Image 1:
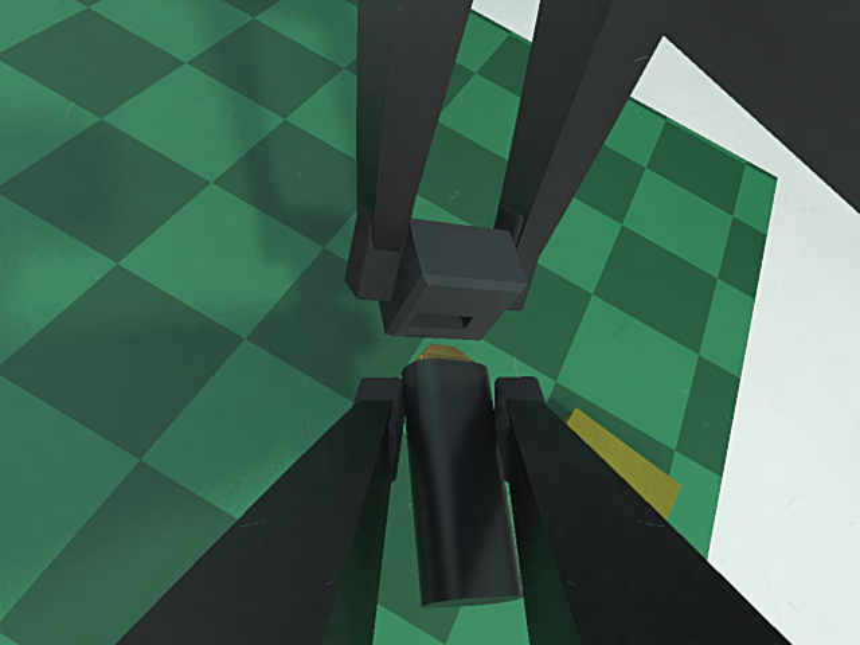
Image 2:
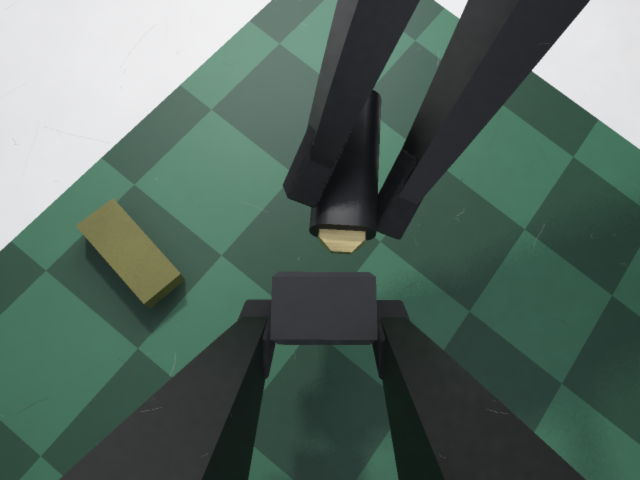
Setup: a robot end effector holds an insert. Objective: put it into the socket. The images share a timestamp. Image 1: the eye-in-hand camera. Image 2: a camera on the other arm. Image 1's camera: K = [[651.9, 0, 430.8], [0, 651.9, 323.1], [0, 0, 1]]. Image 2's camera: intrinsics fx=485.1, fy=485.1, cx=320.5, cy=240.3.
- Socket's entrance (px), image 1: (441, 321)
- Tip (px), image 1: (441, 347)
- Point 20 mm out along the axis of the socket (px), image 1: (459, 393)
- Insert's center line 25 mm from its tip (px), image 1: (454, 448)
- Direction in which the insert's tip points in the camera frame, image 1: [-0.10, -0.87, 0.48]
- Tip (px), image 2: (341, 252)
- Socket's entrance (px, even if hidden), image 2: (332, 281)
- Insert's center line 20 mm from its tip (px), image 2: (345, 193)
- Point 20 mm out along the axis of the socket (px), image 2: (332, 218)
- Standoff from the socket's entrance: 8.5 mm
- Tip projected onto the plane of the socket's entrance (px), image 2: (341, 280)
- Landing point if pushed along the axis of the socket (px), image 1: (434, 317)
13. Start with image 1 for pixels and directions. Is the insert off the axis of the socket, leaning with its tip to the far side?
No
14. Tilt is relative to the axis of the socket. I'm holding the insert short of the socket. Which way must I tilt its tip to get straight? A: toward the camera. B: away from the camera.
B
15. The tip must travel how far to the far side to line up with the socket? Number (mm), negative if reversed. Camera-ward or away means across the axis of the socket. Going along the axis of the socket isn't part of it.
2.6
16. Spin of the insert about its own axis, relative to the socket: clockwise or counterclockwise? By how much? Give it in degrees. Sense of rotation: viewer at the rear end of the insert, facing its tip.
Clockwise, 1.7 degrees
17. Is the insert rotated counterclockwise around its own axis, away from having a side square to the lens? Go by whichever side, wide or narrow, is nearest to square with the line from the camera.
No
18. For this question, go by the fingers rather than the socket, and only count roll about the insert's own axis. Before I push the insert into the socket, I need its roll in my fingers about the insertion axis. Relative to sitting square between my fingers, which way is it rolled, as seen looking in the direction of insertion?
Clockwise
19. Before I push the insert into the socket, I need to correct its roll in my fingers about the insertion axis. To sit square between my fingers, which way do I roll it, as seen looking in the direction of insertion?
Counterclockwise
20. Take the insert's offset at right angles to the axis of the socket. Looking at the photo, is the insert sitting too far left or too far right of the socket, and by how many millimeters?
Too far left, 1.4 mm
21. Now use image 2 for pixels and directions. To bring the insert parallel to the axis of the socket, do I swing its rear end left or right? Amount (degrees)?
Left, 3.9 degrees
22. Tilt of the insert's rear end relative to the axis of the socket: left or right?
Right
